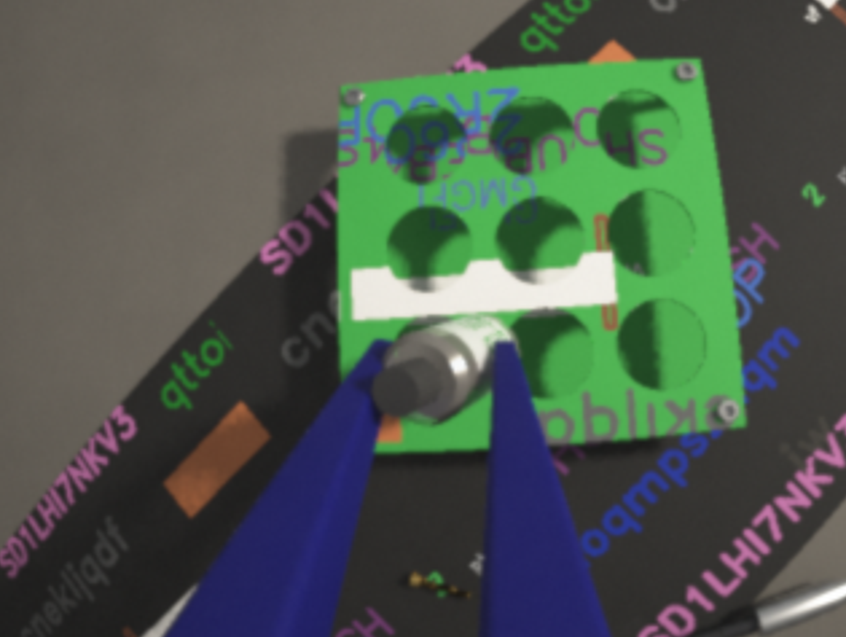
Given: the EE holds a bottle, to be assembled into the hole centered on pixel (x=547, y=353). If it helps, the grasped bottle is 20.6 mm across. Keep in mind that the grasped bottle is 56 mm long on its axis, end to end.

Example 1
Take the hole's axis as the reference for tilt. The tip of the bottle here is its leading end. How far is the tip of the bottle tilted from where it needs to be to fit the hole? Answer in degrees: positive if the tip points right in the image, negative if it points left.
+13°

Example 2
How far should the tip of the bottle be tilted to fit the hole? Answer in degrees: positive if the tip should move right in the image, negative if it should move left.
-13°

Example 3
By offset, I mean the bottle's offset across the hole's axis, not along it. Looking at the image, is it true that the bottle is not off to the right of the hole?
Yes

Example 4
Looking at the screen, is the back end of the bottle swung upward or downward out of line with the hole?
downward

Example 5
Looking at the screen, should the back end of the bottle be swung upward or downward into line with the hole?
upward

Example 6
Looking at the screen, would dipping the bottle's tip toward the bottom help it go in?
Yes
